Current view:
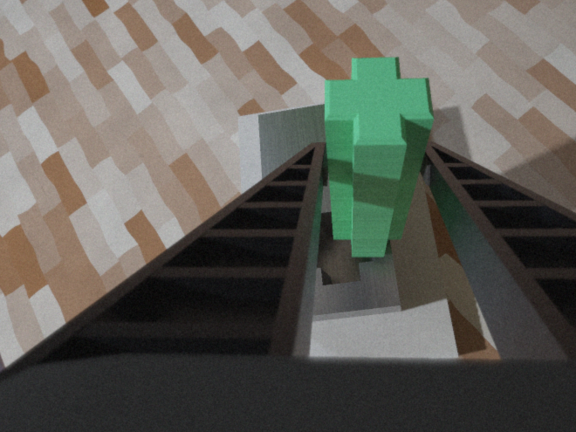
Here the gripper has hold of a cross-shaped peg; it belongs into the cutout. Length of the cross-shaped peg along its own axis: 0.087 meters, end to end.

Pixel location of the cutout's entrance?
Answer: (337, 246)
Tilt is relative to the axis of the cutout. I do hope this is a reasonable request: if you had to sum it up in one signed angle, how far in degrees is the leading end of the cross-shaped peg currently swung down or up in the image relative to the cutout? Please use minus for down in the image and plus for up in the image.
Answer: -8°
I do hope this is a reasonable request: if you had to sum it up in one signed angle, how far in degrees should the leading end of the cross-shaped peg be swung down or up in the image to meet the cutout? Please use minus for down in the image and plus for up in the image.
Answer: +8°
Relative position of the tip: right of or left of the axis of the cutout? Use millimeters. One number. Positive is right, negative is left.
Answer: +12.4
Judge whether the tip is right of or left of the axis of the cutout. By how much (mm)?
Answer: 12.4 mm right
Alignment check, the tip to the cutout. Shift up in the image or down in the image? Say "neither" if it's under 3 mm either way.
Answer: Down
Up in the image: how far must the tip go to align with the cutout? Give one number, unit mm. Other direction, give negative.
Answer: -6.3
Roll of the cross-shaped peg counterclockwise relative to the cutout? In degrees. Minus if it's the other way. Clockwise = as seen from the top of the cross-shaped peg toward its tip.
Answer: -6
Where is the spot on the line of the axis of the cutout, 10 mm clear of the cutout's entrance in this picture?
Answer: (334, 241)
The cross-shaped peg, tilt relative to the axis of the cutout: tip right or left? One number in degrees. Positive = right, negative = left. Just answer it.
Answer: -6
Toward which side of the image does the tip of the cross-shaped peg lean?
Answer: Left
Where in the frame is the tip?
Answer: (366, 225)
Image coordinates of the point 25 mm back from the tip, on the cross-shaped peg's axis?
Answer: (368, 199)
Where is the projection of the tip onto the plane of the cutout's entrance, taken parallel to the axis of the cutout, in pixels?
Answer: (367, 229)
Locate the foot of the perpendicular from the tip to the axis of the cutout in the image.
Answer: (335, 243)
